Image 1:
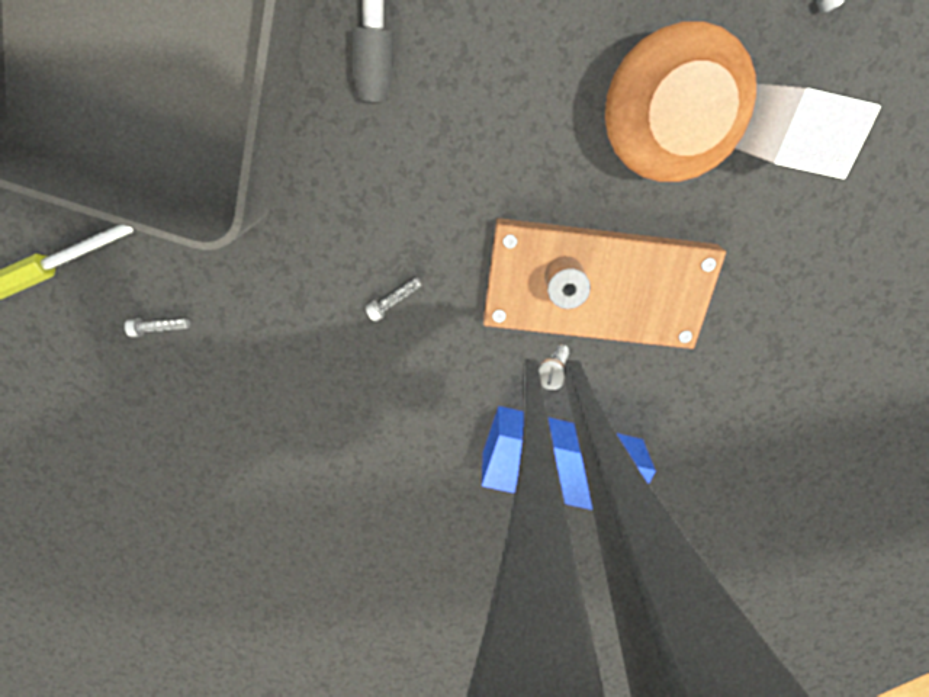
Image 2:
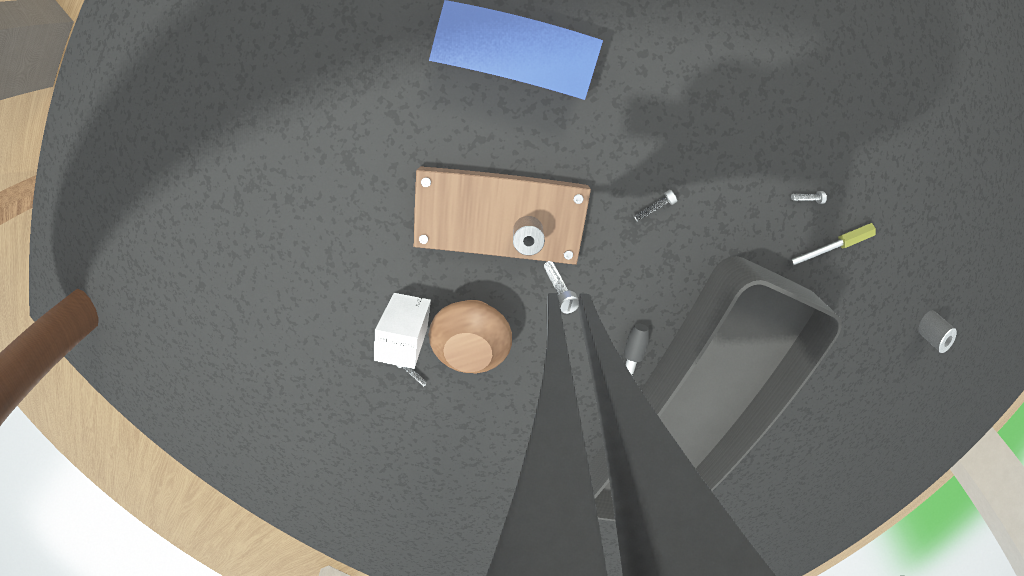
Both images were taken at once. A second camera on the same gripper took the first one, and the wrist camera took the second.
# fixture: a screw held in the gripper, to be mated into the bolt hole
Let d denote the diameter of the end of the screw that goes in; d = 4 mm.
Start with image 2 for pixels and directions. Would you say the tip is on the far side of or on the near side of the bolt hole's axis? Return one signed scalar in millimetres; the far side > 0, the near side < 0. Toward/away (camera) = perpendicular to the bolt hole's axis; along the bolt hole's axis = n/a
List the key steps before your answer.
Image 2: tip at (548, 265), bolt hole at (528, 241)
Image 1: tip at (562, 351), bolt hole at (569, 289)
Let g be the gap along the axis, d the offset away from image 2's camera, and s the offset to the right in image 2
s ≈ 7.4 mm
In image 2 it looks 9.7 mm out along the axis: 0.37 g + 0.93 d - 0.05 s = 9.7
In image 1 it looks 16.6 mm out along the axis: 0.39 g - 0.89 d - 0.24 s = 16.6
Solving: g = 37.6 mm, d = -4.2 mm
Answer: -4.2

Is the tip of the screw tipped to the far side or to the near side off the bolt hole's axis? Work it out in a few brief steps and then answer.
Tip at (548, 265)
20 mm back along its center line: (565, 297)
If it were straight, that would be at (552, 289)
The difference has a component of 11.1 px to the far side
At about 2.51 px/mm, that's 11.1 / 2.51 = 4.4 mm
Its tail end leans asin(4.4 / 20) = 13° that way, so its tip points to the near side
Answer: Near side

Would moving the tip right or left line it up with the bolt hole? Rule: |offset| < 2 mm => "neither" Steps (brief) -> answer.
Tip at (548, 265), bolt hole at (528, 241)
Gap along the axis ≈ 37.8 mm
Pushed straight in, it lands at (543, 231)
Its miss has a component of 15.7 px right
Scale that way ≈ 2.13 px/mm
Offset = 15.7 / 2.13 = 7.4 mm
Answer: Left

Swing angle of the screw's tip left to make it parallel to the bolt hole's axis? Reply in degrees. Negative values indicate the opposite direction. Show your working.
Tip at (548, 265)
20 mm back along its center line: (565, 297)
If it were straight, that would be at (552, 289)
The difference has a component of 12.8 px right
At about 2.86 px/mm, that's 12.8 / 2.86 = 4.5 mm
Its tail end leans asin(4.5 / 20) = 13° that way, so its tip points left
Answer: -13
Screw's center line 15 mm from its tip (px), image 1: (555, 365)
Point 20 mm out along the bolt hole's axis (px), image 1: (577, 312)
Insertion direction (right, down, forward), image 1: [0.01, -0.47, 0.88]
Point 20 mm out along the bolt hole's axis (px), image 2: (529, 258)
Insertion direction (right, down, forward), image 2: [0.01, -0.47, 0.88]
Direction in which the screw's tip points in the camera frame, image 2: [-0.24, -0.61, 0.75]
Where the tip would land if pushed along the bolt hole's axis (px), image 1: (549, 302)
